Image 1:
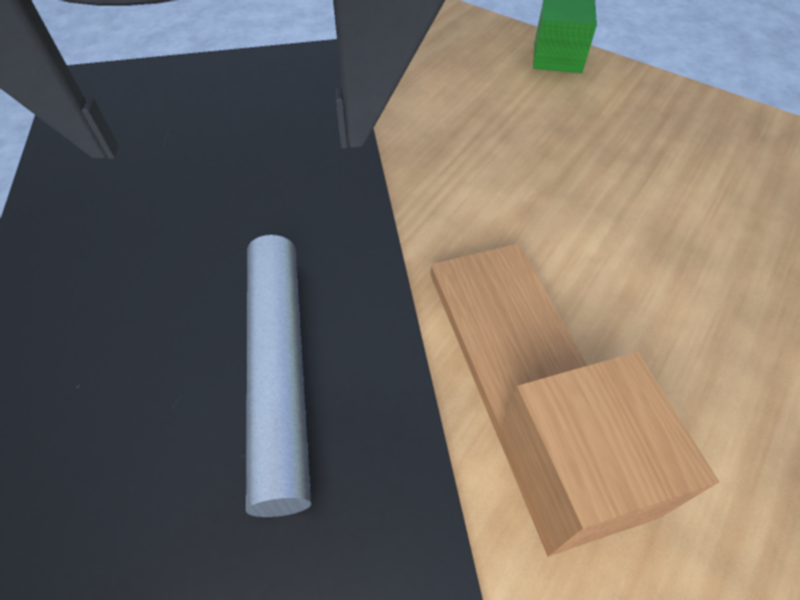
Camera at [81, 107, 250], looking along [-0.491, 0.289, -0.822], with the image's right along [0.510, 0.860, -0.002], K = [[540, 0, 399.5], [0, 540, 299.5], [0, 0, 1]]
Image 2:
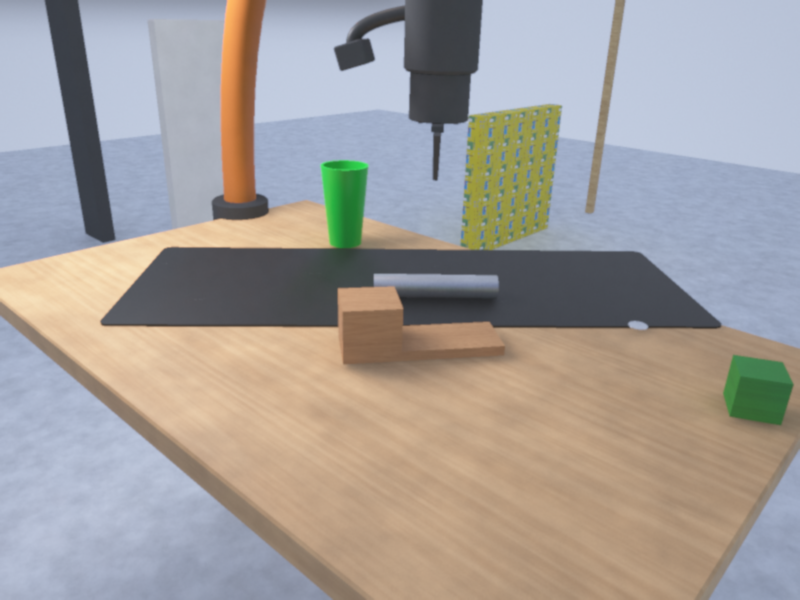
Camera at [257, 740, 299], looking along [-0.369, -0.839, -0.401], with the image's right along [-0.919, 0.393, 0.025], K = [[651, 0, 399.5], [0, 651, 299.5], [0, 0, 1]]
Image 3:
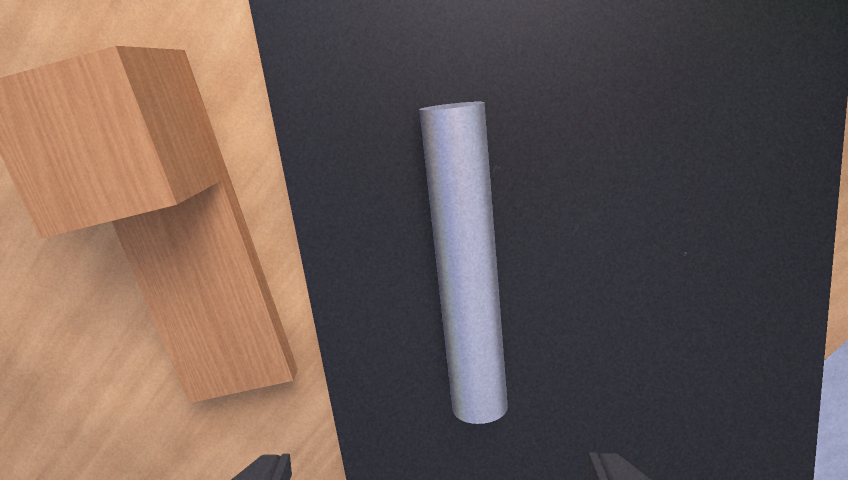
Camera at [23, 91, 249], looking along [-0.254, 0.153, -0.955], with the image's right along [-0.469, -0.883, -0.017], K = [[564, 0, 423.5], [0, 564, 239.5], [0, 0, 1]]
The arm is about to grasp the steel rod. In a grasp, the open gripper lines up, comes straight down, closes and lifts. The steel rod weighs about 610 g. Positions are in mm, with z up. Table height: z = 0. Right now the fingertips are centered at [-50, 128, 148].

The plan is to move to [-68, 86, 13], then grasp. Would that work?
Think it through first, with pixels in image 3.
Open fingertips: [466, 251] and [610, 249]
Their height above the table: 13 mm
Way in: a finger hits the steel rod at [466, 254].
Answer: No

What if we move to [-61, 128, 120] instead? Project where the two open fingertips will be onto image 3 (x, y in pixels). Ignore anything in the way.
[340, 424] and [576, 423]

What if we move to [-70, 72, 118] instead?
[542, 360] and [787, 358]
